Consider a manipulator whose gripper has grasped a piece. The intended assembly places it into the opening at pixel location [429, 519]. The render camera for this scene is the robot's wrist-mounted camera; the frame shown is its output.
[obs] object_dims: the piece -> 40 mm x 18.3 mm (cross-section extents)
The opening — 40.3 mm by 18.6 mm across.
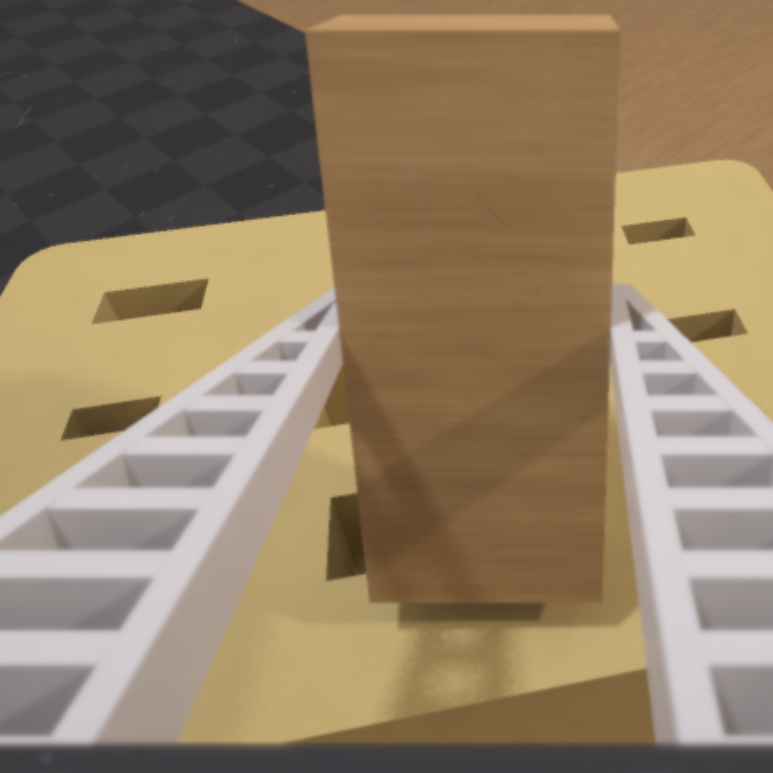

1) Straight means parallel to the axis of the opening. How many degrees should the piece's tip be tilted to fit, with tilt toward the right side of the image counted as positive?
6°
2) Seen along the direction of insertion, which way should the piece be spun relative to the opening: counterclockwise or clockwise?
It should be spun counterclockwise.
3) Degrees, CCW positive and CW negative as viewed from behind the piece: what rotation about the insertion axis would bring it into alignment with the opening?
10°
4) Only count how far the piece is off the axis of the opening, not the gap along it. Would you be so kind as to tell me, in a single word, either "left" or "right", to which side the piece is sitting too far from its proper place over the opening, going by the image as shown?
right
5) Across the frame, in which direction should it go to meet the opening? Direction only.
left
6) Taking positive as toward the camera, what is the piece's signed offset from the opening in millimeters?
+16.7 mm
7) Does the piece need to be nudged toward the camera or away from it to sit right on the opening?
Away from it
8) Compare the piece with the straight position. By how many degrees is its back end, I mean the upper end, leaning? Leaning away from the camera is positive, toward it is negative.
+15°
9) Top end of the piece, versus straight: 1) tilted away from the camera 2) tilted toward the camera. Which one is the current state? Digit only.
1
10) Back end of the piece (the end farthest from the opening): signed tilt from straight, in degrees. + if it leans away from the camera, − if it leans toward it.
15°
